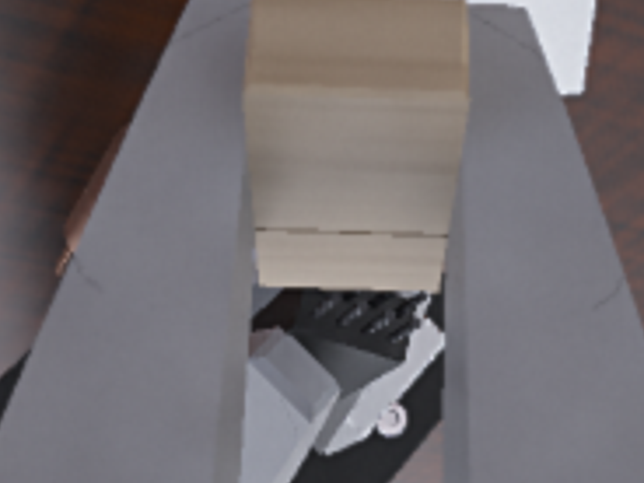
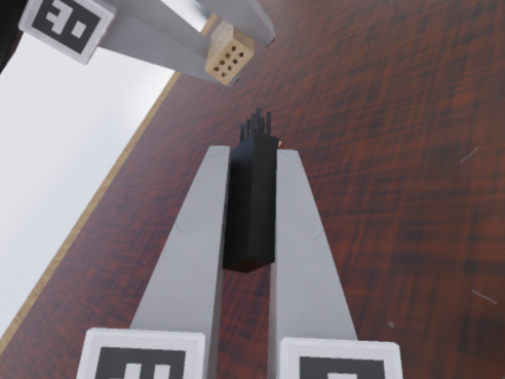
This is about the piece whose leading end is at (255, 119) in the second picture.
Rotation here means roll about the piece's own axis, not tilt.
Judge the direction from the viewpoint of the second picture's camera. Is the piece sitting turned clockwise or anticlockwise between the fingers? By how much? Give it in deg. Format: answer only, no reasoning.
clockwise, 28°
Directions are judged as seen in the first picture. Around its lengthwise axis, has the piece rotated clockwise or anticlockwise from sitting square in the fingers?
anticlockwise
